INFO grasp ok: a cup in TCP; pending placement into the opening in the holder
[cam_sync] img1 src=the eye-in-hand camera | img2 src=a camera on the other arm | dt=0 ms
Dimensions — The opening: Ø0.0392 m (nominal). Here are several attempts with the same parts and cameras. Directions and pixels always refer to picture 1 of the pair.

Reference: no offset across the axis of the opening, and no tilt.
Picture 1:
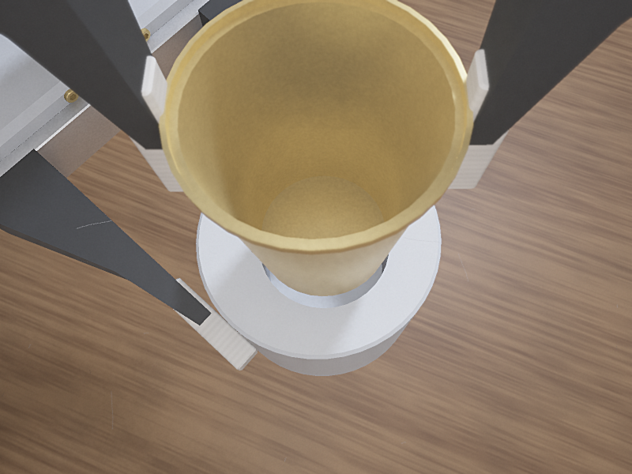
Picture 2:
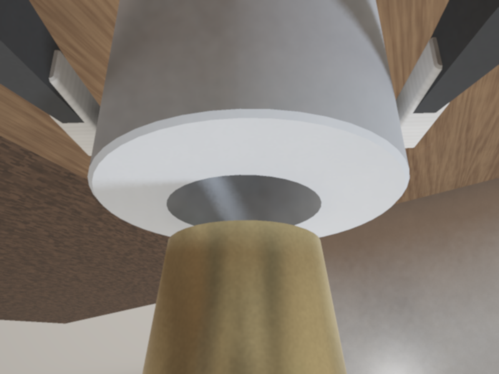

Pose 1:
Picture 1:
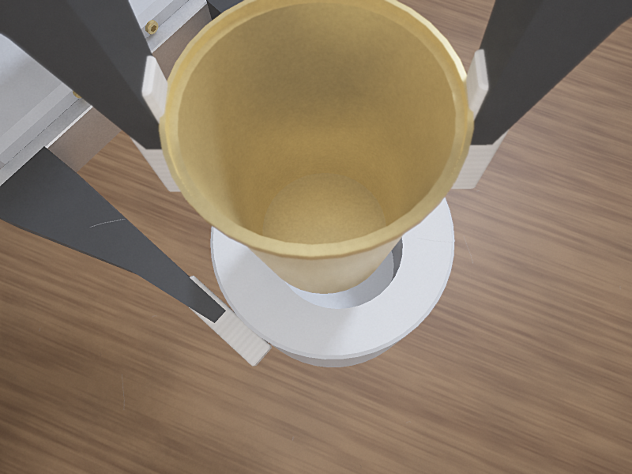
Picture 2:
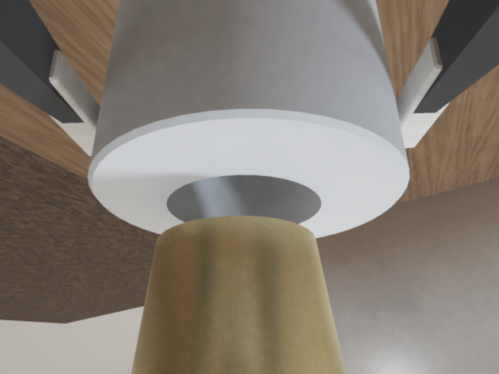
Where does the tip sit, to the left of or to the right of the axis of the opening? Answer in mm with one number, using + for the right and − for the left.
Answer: -4
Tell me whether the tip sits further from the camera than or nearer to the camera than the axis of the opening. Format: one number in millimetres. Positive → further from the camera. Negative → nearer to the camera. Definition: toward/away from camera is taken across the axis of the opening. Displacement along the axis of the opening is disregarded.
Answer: 1
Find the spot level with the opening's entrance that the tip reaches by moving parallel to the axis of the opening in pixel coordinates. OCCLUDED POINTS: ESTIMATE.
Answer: (325, 240)

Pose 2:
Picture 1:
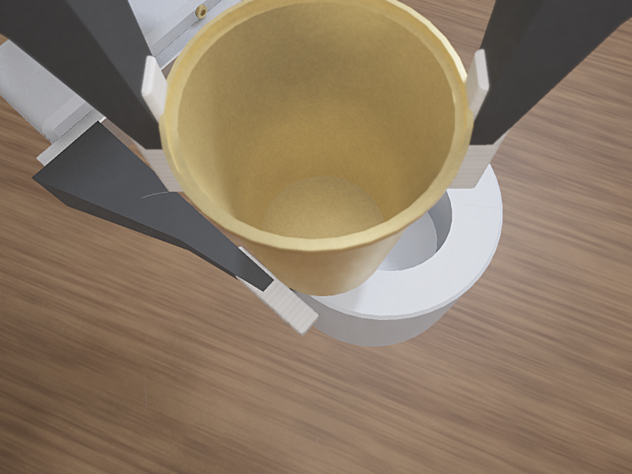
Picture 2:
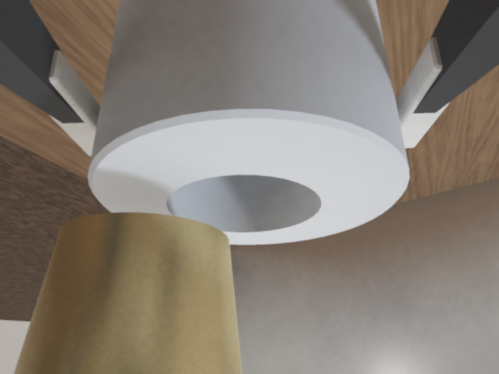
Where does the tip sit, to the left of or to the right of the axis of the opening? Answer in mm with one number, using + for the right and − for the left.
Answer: -18
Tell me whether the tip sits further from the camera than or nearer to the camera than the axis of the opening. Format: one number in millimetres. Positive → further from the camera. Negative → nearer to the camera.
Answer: -13
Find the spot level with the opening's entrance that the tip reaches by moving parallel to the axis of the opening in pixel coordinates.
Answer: (323, 244)

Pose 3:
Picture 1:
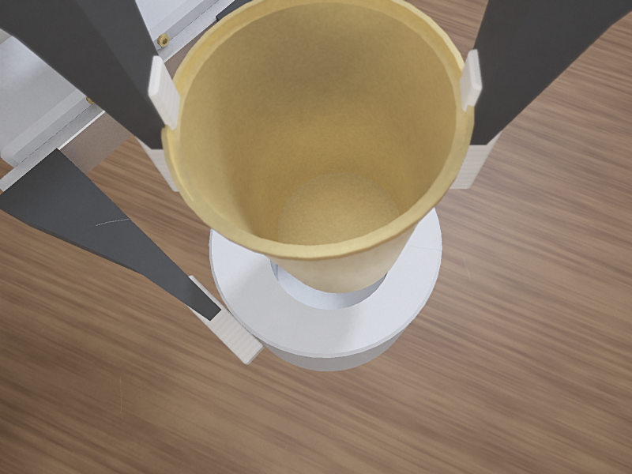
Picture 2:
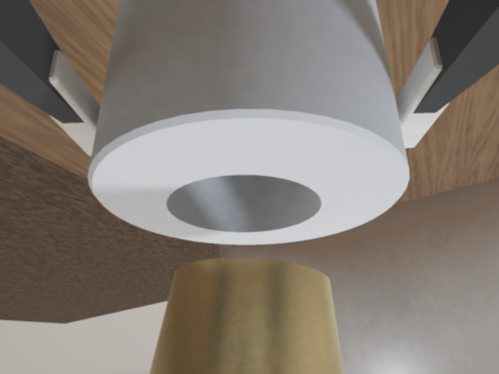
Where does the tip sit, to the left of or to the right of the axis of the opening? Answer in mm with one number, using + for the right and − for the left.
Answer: 3
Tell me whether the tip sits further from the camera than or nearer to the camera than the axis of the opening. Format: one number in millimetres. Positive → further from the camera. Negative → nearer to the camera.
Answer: 0
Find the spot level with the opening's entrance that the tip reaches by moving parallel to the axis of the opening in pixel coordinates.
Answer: (338, 248)

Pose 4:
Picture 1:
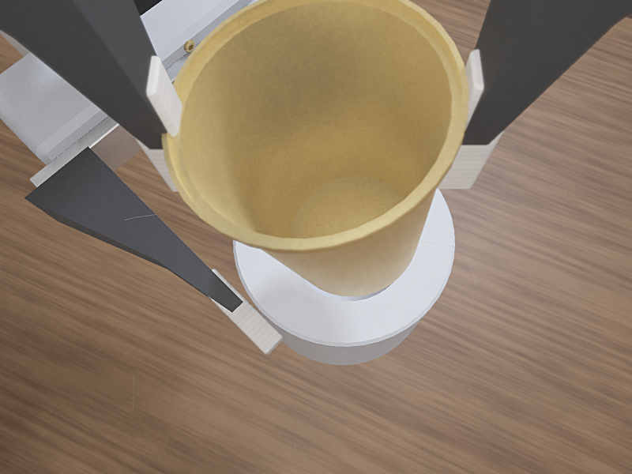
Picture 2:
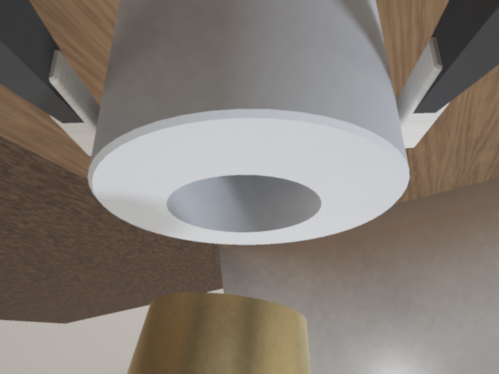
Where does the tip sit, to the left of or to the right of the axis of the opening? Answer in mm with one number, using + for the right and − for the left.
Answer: 1
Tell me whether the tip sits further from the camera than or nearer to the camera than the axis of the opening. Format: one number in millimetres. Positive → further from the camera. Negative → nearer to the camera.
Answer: -6
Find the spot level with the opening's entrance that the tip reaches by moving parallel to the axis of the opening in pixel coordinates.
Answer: (349, 260)
